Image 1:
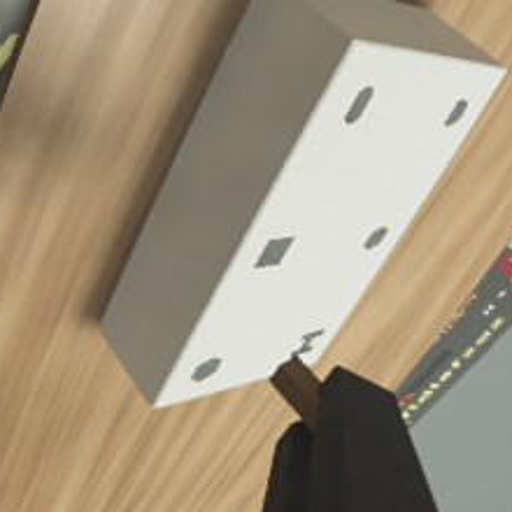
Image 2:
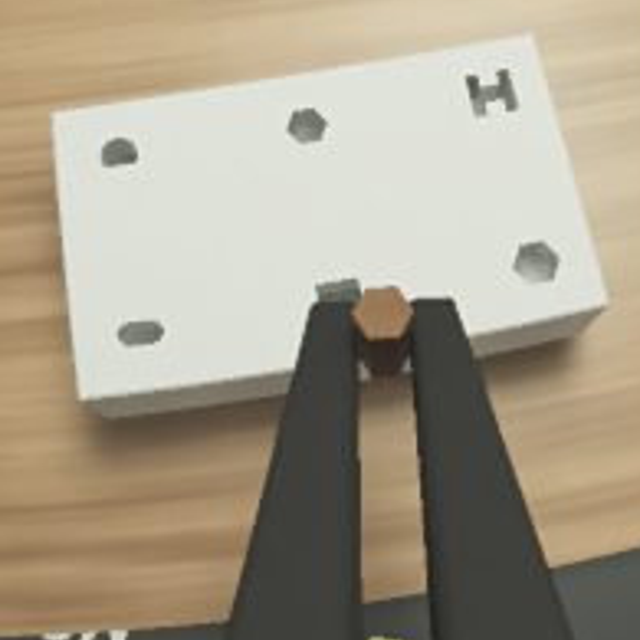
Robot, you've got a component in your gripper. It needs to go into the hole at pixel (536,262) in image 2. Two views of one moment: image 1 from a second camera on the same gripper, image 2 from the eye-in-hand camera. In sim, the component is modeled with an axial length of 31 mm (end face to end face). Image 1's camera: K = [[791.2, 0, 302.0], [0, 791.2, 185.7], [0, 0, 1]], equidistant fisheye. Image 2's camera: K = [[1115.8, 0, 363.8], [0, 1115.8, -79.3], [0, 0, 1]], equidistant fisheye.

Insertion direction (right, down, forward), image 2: [-0.01, 0.54, 0.84]
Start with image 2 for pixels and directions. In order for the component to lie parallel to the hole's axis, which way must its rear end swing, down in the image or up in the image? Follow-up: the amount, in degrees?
0 deg
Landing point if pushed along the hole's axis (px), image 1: [208, 276]
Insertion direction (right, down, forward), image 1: [-0.60, -0.62, 0.50]
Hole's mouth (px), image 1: [206, 369]
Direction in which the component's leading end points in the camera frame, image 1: [-0.62, -0.59, 0.52]
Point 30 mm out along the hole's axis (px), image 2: [568, 208]
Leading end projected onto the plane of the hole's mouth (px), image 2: [380, 381]
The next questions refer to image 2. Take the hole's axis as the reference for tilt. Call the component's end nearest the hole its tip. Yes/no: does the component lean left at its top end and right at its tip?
yes
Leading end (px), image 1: [285, 370]
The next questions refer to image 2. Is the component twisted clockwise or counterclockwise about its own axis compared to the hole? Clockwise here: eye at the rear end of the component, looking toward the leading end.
Clockwise
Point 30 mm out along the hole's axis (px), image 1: [291, 479]
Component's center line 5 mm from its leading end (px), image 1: [304, 391]
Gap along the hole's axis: 22.9 mm
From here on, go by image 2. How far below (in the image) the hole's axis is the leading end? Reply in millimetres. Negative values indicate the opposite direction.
19.8
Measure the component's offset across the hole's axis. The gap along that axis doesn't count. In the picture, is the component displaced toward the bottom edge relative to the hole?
Yes
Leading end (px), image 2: [384, 356]
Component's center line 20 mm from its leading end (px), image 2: [383, 329]
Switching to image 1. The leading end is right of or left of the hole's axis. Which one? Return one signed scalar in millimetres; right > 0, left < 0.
11.4
